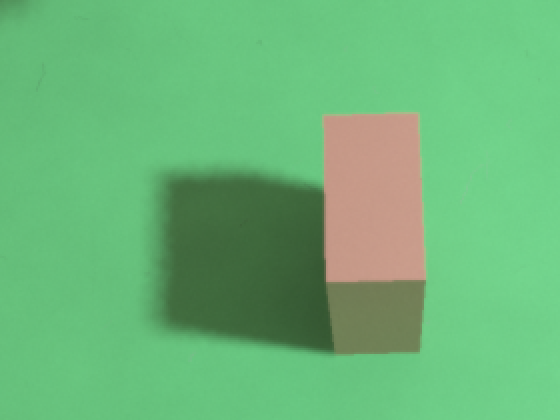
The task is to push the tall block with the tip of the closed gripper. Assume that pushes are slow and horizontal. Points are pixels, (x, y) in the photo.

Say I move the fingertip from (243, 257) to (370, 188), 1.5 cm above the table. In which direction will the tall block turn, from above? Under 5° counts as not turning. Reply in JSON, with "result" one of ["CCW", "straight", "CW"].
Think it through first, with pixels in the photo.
In the photo, it goes mostly right.
The center of mass is at (374, 240). Projected to the push's height, it's at (375, 264).
The push's line passes above the center of mass.
Pushing right, above the center of mass, turns it clockwise.
Answer: {"result": "CW"}
